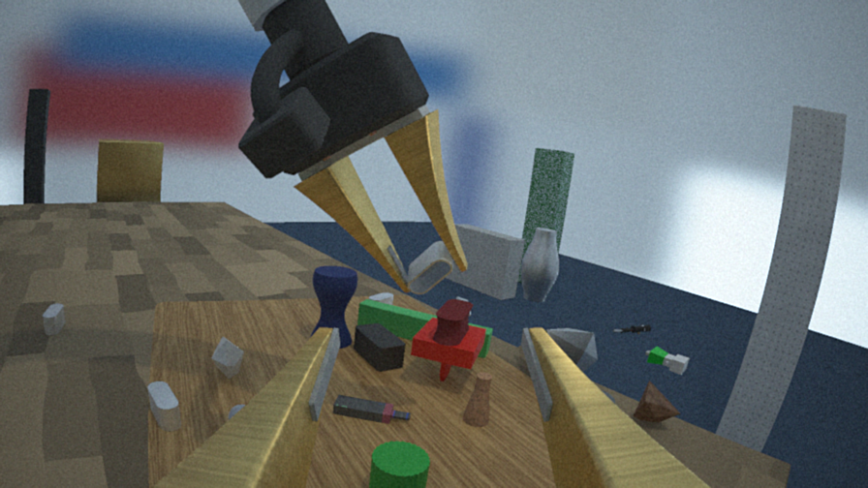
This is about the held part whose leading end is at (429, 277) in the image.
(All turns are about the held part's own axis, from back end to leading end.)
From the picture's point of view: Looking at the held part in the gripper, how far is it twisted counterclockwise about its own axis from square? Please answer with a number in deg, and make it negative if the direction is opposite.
21
